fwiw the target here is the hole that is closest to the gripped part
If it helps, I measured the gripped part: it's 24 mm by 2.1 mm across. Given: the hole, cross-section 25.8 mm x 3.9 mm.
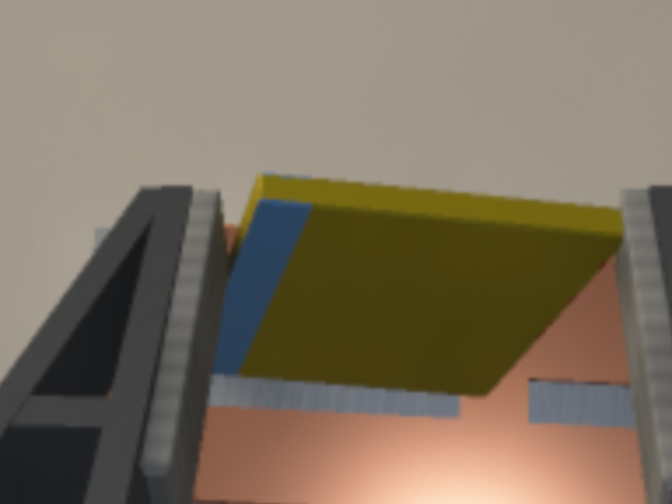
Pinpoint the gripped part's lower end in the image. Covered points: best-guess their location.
[340, 373]
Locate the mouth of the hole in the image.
[317, 389]
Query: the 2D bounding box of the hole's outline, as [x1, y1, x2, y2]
[177, 361, 461, 418]
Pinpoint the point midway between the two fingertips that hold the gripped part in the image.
[417, 225]
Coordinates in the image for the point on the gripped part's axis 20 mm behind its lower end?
[400, 278]
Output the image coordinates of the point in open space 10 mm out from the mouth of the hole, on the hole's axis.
[307, 373]
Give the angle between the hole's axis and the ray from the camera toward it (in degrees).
9
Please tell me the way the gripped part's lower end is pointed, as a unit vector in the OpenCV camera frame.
[-0.14, 0.50, 0.85]
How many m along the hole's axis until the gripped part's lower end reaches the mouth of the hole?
Can't tell exactly when looking along the axis: probably 0.0090 to 0.0240 m. A side view would settle it.
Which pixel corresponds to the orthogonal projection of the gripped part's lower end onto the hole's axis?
[300, 363]
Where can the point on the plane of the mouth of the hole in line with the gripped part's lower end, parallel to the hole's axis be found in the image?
[353, 398]
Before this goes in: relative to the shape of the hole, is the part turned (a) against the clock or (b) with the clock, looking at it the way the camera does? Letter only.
a
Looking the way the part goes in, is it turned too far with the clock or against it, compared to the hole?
Against it
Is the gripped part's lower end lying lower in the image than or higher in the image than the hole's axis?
lower
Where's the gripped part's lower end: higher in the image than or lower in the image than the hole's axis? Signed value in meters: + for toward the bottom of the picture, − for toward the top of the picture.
0.0009
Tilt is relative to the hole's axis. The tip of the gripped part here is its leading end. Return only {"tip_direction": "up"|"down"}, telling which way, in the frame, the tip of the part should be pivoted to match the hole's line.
{"tip_direction": "up"}
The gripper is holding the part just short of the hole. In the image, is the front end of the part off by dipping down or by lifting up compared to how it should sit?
down
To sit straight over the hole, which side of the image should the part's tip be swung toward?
Right
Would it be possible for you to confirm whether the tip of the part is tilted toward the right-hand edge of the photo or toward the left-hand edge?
It is tilted toward the left-hand edge.
